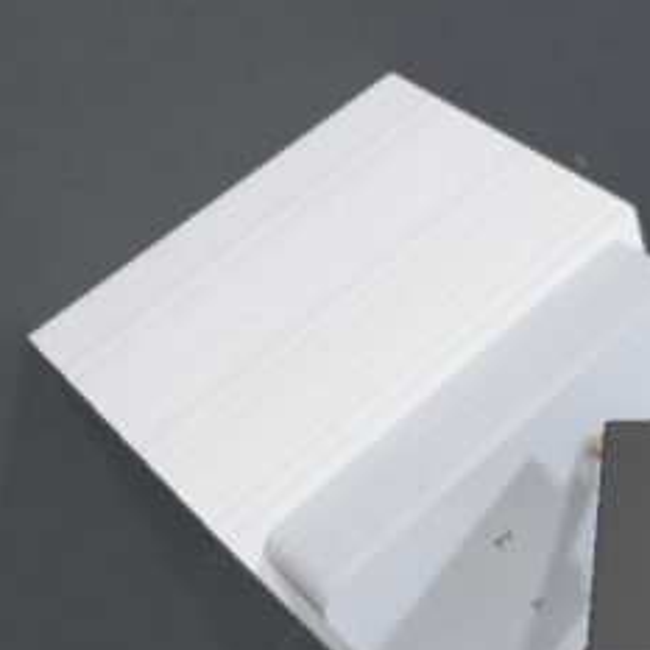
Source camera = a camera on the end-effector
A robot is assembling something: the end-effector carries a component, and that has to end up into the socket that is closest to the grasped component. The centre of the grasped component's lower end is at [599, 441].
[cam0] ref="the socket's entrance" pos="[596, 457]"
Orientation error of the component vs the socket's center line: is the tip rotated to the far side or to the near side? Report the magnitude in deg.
Unclear from this view: somewhere between 9 degrees to the near side and 24 degrees to the far side. A closer look or another angle would help.

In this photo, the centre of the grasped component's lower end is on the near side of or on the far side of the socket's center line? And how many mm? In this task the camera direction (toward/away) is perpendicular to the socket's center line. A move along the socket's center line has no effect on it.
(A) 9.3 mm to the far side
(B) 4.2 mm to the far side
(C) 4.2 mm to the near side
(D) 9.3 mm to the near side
C

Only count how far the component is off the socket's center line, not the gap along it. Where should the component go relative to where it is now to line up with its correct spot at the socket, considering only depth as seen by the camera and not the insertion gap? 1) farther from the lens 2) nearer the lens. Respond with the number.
1

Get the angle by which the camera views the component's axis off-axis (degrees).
60 degrees

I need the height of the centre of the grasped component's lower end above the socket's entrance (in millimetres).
1.4 mm

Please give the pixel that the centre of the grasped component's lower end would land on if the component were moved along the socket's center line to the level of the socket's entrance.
[591, 436]
